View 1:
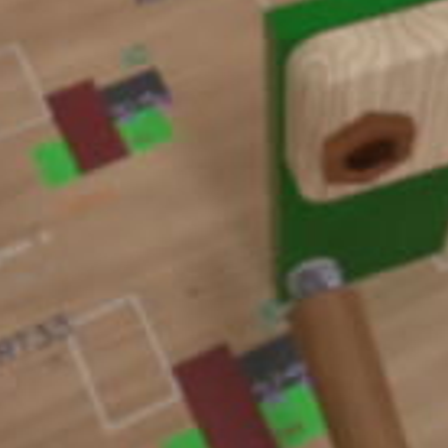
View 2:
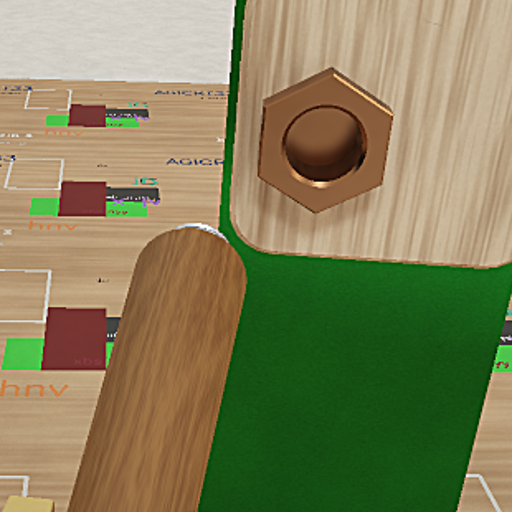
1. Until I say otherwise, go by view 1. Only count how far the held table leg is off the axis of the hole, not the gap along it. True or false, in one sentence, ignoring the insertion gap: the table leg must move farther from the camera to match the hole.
False, it must not move farther from the camera.

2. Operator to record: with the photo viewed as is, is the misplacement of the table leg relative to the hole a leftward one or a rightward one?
Leftward

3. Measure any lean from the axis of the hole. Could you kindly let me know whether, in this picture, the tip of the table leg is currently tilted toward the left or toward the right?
The tip is tilted toward the right.

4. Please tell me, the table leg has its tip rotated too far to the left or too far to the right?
Too far to the right.
